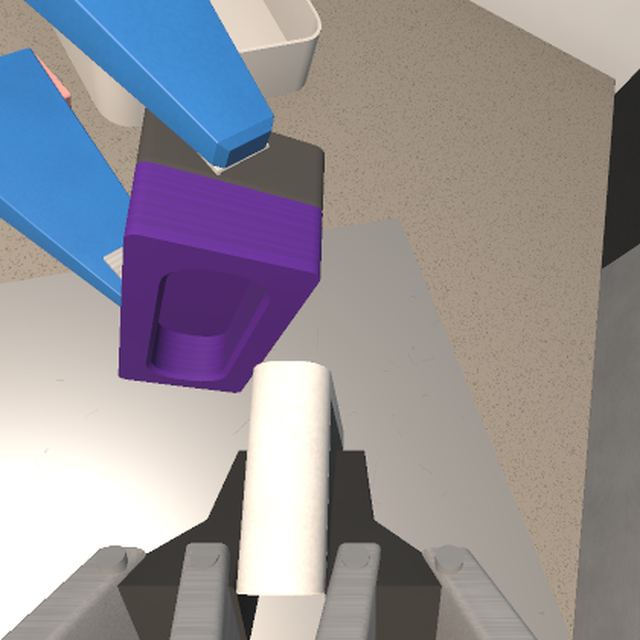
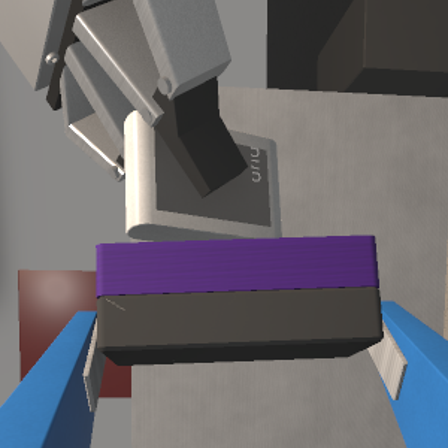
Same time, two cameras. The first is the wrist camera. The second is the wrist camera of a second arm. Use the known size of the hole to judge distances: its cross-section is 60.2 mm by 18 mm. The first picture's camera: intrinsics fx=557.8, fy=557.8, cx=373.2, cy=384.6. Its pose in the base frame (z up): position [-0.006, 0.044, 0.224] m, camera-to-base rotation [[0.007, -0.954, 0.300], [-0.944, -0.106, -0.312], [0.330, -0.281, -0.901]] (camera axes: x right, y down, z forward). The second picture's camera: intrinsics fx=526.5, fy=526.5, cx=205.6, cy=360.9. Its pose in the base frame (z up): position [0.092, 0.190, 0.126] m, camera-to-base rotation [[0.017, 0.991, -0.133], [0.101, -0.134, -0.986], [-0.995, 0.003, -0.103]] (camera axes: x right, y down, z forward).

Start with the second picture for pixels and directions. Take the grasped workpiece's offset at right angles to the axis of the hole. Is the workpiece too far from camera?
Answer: Yes

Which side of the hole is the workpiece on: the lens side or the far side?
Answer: the far side

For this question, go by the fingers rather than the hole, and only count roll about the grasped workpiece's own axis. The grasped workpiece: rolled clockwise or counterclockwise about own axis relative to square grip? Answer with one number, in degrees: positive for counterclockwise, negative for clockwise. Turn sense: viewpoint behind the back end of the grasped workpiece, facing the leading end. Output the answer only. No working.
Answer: 0

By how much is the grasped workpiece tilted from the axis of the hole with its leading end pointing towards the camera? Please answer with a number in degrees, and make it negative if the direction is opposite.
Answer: 0

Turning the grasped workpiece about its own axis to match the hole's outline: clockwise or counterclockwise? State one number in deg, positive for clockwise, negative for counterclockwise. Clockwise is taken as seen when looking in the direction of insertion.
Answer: 24

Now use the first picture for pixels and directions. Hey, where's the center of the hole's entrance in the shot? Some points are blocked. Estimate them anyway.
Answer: (199, 337)

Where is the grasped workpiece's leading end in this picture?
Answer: (306, 405)

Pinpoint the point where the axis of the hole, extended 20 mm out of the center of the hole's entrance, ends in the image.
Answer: (190, 424)

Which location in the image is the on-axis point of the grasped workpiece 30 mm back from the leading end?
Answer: (300, 546)

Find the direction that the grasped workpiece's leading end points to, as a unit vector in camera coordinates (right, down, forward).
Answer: [0.00, -0.95, 0.32]

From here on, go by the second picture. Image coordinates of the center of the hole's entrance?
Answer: (232, 259)

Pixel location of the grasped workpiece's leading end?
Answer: (208, 240)

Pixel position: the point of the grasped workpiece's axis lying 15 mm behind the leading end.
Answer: (206, 198)

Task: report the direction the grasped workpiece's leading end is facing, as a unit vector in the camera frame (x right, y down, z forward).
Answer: [0.04, 0.99, -0.13]

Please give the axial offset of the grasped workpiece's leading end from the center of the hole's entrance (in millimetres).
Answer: 15 mm

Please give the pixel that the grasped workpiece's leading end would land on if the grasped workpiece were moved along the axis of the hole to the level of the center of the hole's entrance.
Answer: (209, 282)

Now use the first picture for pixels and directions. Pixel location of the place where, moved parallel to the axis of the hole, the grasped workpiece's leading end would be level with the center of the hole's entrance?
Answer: (309, 344)

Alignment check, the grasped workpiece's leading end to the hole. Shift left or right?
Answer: left

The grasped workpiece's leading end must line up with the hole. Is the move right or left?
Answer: left
